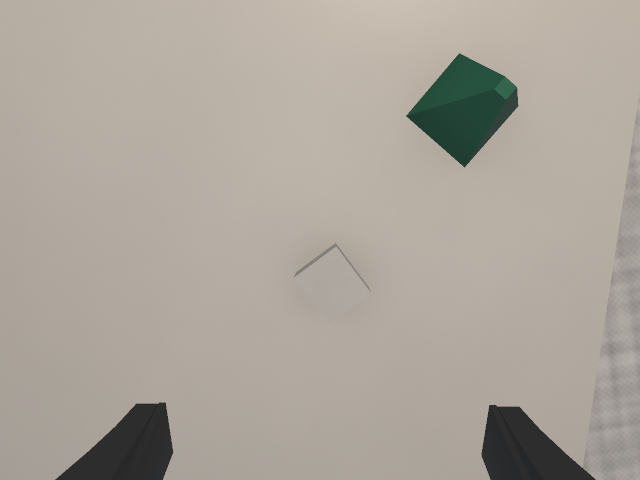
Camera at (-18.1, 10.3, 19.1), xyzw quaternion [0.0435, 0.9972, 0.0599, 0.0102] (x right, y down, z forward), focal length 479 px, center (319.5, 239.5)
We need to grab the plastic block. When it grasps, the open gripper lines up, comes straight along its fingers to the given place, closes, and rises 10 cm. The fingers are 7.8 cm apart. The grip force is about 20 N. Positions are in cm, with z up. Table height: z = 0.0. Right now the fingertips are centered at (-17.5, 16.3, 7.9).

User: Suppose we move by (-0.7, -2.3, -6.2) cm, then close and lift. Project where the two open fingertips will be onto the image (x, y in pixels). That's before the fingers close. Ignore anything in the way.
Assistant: (236, 282) and (446, 283)

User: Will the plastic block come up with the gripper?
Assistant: No

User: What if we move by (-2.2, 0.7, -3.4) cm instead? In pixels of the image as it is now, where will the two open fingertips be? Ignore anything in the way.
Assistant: (276, 388) and (521, 389)

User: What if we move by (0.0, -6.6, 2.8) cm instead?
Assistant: (70, 150) and (519, 150)

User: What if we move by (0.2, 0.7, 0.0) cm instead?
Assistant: (166, 452) and (479, 455)

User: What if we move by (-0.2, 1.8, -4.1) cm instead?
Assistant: (221, 413) and (452, 415)
